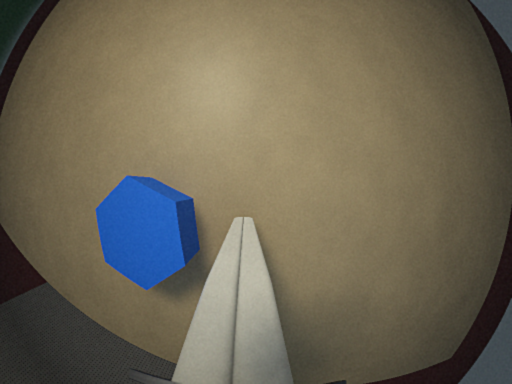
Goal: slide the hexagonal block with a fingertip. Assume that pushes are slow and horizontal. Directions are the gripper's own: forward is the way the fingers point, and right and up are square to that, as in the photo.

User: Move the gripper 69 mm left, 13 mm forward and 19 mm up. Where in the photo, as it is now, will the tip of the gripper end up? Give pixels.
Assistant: (161, 189)

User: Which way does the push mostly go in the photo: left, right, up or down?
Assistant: left

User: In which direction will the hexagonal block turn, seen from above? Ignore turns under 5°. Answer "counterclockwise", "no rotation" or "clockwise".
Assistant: counterclockwise

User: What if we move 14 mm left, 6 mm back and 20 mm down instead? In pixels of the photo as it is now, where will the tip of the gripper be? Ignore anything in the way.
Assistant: (227, 241)
